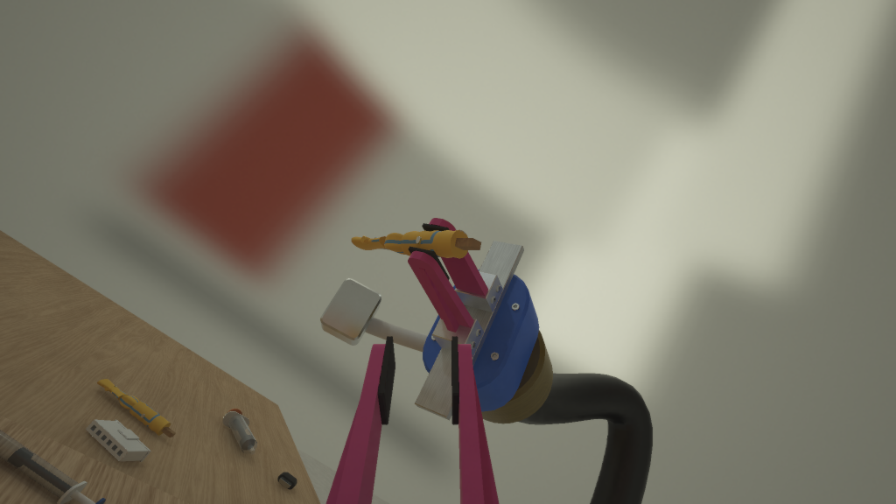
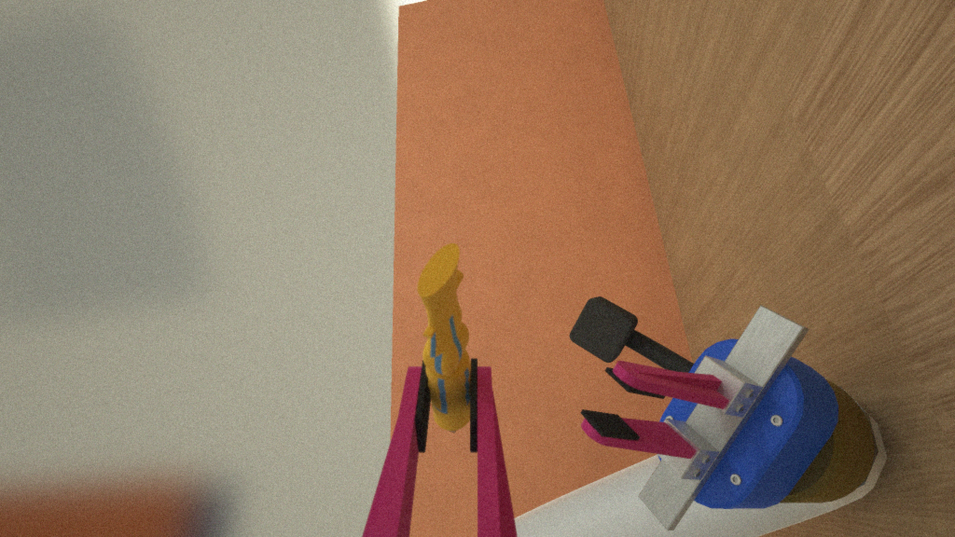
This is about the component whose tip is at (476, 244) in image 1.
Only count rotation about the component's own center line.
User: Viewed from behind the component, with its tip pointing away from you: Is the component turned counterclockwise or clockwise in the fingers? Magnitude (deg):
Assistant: Clockwise, 22°
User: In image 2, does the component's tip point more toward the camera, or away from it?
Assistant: Away
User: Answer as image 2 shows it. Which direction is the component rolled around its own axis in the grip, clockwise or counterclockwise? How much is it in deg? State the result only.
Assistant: Clockwise, 22°
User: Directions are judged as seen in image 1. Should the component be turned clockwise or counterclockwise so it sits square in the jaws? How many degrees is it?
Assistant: Clockwise, 22°
